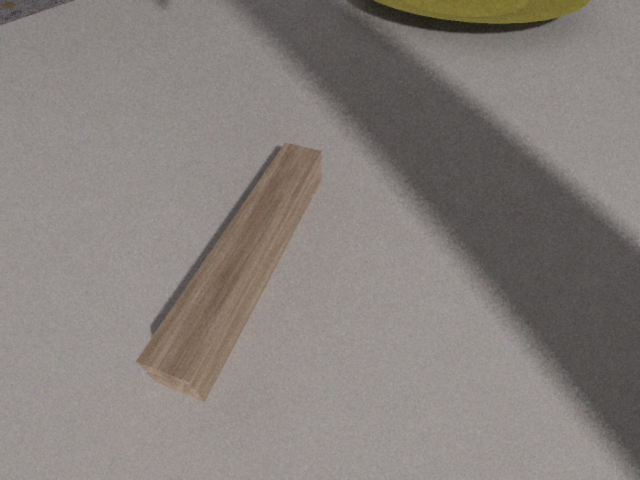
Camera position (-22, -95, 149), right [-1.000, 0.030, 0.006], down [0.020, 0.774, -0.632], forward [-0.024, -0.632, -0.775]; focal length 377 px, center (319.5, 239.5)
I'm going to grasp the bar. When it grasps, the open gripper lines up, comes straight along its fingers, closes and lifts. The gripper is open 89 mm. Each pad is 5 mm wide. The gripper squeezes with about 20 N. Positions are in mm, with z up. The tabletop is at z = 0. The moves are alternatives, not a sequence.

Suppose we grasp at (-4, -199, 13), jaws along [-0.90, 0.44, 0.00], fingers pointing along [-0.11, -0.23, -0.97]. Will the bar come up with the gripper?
Yes.

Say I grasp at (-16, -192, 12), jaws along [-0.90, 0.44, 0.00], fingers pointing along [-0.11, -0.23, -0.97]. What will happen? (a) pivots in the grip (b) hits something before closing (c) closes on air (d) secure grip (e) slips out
d

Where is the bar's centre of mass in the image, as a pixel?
(252, 247)

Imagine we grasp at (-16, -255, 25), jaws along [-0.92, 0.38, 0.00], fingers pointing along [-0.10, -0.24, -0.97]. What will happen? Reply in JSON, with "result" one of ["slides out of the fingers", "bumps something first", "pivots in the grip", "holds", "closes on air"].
{"result": "closes on air"}

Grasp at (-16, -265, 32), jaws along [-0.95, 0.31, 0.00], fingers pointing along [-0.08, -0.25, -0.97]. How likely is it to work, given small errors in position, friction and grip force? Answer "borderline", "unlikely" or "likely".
unlikely

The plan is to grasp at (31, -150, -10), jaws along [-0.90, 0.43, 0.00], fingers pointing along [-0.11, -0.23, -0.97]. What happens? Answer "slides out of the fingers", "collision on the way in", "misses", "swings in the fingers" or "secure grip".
collision on the way in
